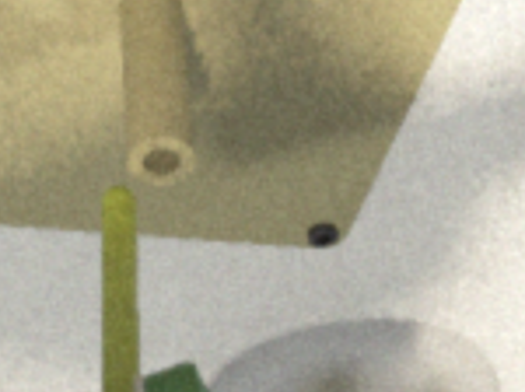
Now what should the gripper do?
Shift the held peg 6.4 mm to the right and 5.2 mm nearer to the camera. Then slide it straight in.
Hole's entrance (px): (161, 162)
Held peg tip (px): (118, 189)
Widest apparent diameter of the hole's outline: 38 px
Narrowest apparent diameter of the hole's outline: 26 px
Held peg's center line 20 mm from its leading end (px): (119, 301)
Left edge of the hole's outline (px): (142, 163)
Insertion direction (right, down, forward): [-0.05, -0.84, 0.54]
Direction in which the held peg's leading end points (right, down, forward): [-0.02, -0.84, 0.54]

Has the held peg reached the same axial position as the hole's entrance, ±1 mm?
Yes
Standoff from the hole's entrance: 0.2 mm
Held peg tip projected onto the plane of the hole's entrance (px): (118, 188)
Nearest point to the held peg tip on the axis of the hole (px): (161, 162)
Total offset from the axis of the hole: 8.2 mm
